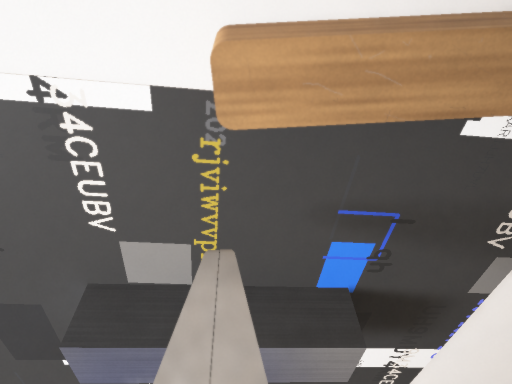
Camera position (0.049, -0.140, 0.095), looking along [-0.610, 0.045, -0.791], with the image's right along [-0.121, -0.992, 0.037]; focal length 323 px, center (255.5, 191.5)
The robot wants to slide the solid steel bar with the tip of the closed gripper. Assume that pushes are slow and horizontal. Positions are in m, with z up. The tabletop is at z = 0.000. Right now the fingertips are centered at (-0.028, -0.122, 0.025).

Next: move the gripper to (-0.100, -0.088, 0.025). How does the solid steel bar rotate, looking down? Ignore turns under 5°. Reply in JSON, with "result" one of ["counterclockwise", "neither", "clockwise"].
{"result": "counterclockwise"}

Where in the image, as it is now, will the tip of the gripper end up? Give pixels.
(176, 364)
